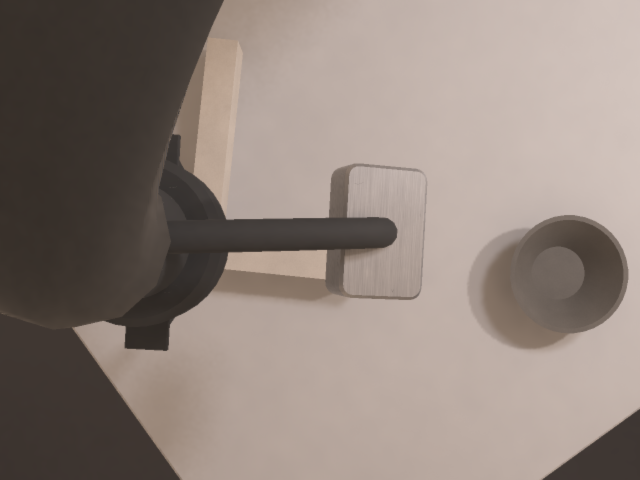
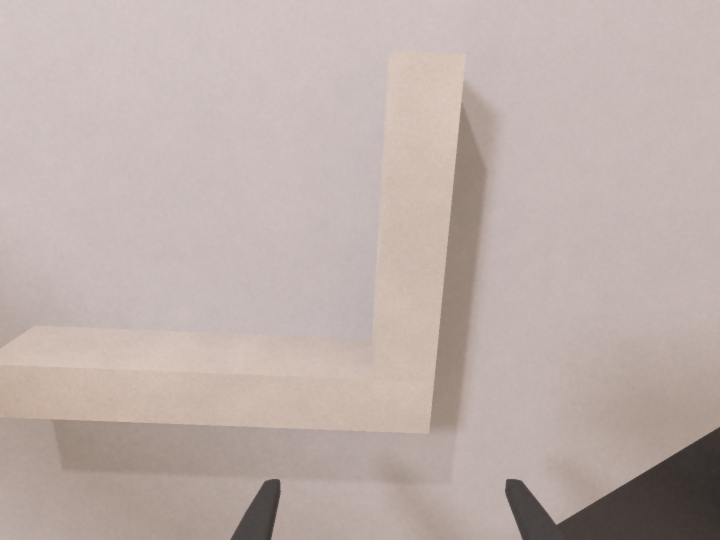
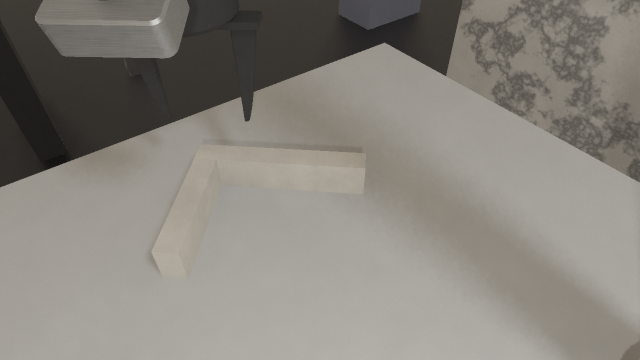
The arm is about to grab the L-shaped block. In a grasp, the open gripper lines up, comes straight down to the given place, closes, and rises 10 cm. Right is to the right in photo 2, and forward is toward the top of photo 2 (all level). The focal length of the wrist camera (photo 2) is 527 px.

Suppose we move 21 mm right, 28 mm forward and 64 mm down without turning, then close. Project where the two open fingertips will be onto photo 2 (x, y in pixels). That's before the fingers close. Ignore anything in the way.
(350, 320) and (520, 320)

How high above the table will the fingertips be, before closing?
6 mm

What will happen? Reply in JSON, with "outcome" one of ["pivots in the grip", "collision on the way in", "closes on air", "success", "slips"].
{"outcome": "success"}
